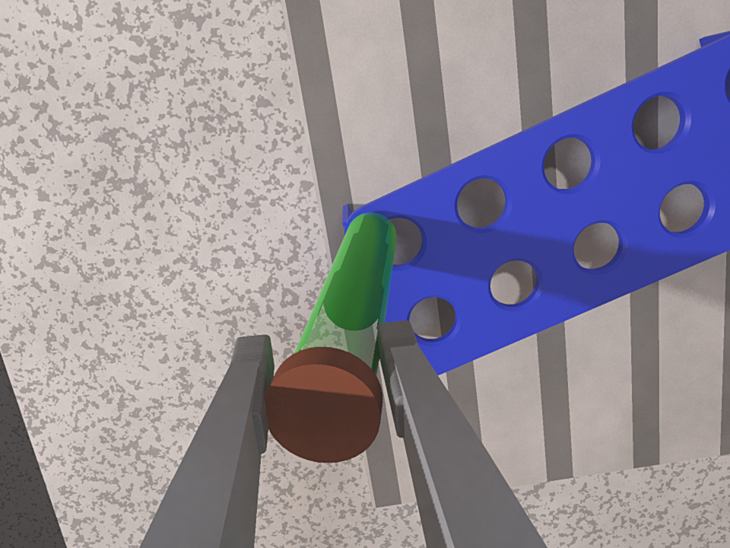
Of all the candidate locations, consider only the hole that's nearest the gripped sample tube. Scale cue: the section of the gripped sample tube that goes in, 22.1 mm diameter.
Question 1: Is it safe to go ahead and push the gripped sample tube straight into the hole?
Not yet. Swing the gripped sample tube's back end 7 deg right and 6 deg up in the image, pivoting on its tip. Move the gripped sample tube 12.1 mm right and 4.2 mm down in the image. Then slide it straight in.
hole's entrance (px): (398, 243)
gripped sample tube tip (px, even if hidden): (371, 236)
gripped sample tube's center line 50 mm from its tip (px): (359, 279)
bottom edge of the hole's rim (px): (397, 267)
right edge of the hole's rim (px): (423, 243)
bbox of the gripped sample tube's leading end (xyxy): [349, 214, 394, 257]
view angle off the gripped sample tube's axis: 19 deg
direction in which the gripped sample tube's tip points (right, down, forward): [0.10, -0.38, 0.92]
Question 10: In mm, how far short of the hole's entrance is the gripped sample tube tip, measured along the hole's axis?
Unclear from nearly end-on: roughly 0 to 24 mm. A side view would settle it.
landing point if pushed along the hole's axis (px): (371, 234)
